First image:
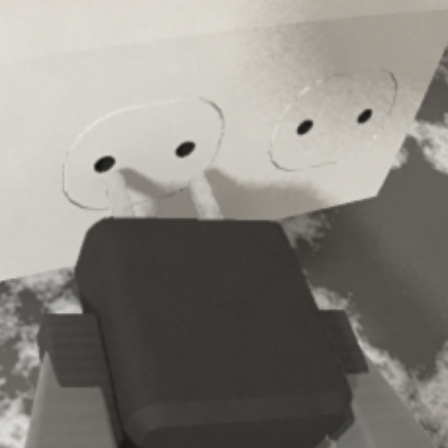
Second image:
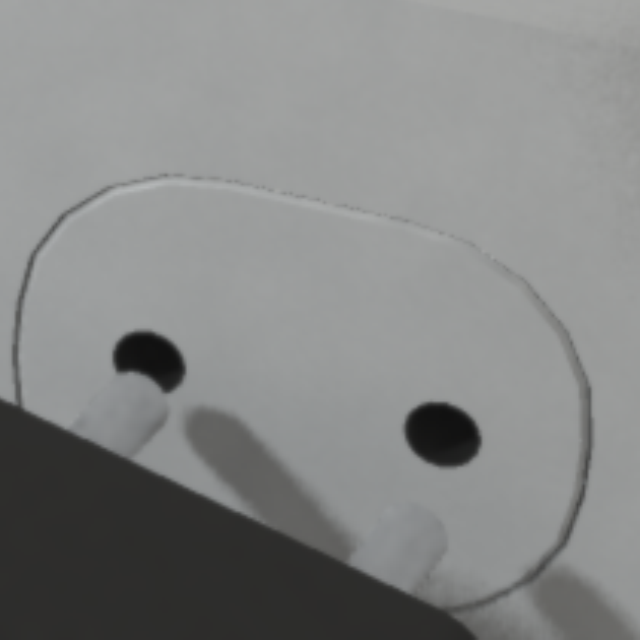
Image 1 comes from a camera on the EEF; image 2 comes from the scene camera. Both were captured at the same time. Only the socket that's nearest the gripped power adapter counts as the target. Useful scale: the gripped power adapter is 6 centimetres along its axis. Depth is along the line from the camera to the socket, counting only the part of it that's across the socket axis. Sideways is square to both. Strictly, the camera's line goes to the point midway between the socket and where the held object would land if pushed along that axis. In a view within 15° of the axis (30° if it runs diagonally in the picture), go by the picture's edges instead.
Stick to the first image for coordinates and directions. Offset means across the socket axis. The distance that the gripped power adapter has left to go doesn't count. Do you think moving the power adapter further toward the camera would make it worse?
No
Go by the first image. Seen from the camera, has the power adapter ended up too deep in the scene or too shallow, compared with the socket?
Too deep
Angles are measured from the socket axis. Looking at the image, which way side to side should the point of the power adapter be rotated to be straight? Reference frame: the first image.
Left
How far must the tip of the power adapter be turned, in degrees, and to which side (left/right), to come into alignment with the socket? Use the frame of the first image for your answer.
7 degrees, left
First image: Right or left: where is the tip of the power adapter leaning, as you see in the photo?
right
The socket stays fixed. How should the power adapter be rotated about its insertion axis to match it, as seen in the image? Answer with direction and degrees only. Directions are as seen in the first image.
counterclockwise 7 degrees
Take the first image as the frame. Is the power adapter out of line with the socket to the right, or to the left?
left
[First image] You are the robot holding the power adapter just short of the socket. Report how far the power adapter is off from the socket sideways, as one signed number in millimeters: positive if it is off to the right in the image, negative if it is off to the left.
-1 mm
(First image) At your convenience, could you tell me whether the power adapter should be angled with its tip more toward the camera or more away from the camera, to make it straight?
Toward
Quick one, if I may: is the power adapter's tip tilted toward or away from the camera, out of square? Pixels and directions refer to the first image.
Away
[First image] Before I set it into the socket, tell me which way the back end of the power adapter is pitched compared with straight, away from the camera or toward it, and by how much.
Toward the camera by 8°
